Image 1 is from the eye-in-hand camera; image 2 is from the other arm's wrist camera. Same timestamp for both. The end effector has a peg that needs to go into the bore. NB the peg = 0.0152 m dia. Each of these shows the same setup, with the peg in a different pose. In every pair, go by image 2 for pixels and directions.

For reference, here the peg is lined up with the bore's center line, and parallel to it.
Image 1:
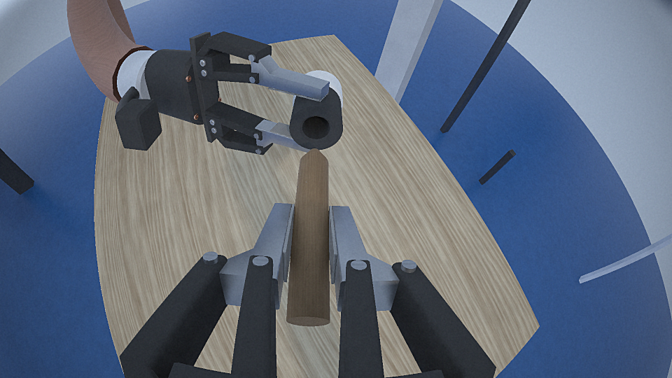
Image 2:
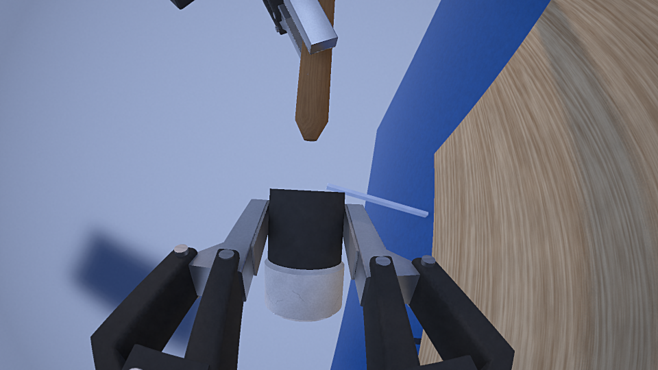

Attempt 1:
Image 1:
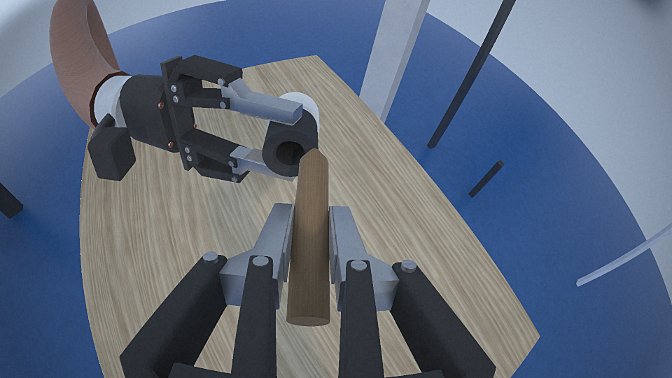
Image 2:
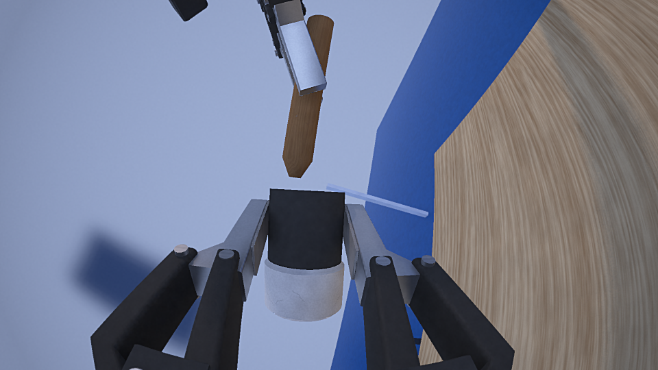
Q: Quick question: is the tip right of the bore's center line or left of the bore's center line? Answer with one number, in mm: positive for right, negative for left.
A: -6.3
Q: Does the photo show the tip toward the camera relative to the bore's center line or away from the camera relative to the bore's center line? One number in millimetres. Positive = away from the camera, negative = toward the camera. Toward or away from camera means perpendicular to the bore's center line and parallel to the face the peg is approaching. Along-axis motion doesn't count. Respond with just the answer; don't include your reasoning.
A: 13.9
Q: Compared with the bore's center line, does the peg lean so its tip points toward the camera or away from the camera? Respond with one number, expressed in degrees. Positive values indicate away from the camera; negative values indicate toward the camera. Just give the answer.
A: 3
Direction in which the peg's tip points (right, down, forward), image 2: [-0.14, 0.99, 0.02]

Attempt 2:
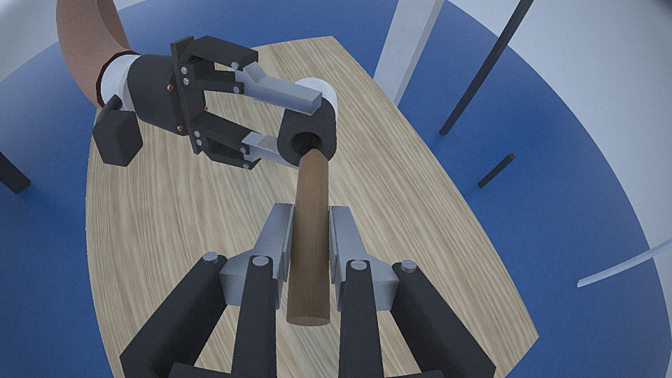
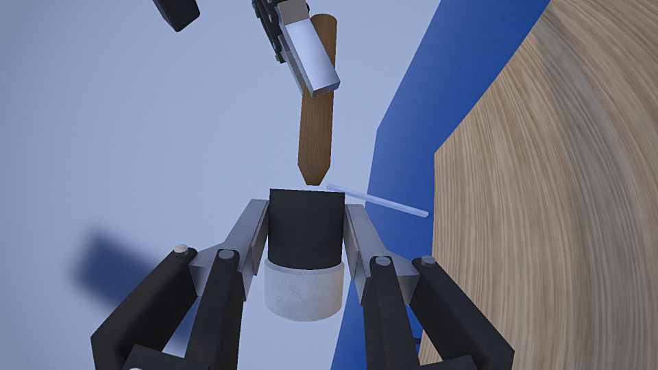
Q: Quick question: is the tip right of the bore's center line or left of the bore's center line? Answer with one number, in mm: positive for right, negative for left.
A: 2.3
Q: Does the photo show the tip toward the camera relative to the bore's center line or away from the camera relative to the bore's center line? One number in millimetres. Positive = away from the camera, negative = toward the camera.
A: 4.7
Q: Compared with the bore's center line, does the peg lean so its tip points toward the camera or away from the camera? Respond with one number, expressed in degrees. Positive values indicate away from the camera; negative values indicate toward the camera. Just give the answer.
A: 0
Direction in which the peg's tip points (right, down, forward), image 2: [-0.05, 1.00, -0.02]

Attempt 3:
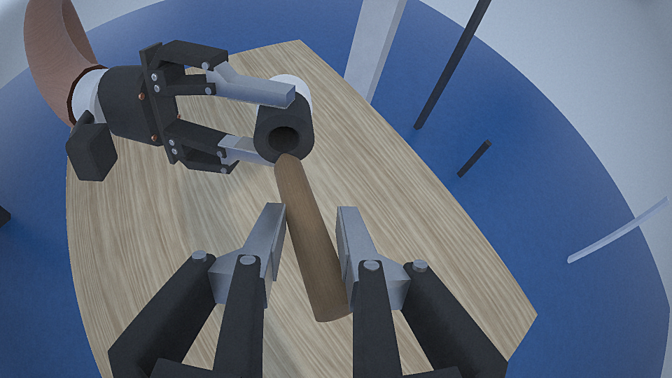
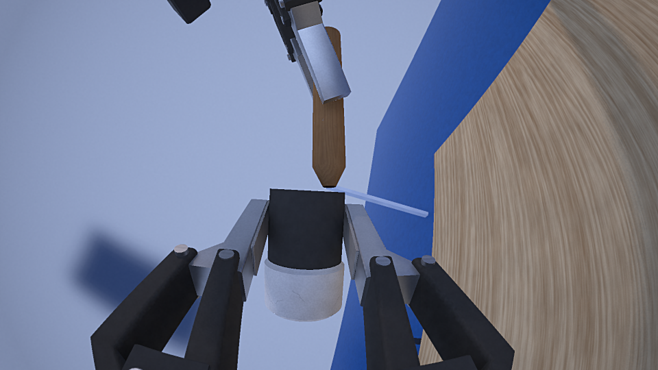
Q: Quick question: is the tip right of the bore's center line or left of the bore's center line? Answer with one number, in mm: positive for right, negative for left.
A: 9.6
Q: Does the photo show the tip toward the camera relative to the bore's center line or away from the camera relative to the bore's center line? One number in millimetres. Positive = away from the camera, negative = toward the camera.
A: 0.8
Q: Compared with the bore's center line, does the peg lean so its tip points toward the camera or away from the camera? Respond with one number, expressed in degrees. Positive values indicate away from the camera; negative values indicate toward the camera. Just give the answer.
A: -10
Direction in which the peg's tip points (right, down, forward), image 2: [0.01, 0.98, -0.19]
